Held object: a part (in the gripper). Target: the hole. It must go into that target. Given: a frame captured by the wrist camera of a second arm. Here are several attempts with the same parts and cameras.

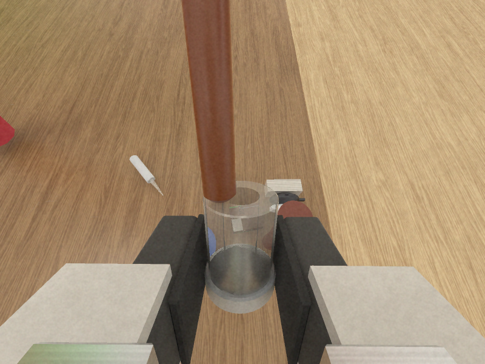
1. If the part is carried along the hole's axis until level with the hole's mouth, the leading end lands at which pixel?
(220, 201)

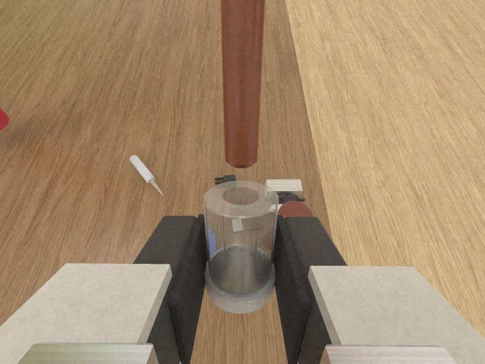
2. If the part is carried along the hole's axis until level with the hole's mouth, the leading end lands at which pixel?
(240, 195)

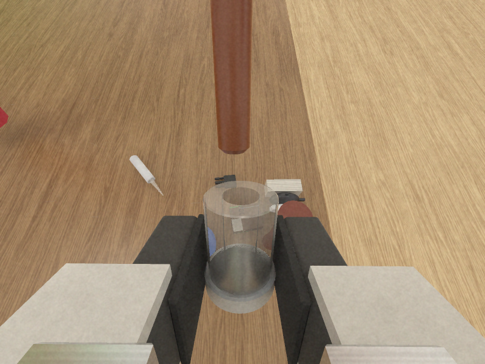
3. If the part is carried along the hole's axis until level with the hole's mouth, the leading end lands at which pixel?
(234, 189)

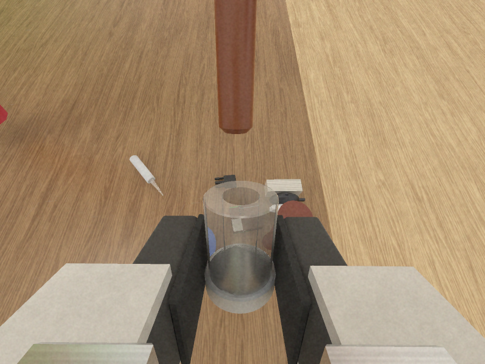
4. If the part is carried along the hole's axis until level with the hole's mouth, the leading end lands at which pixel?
(235, 191)
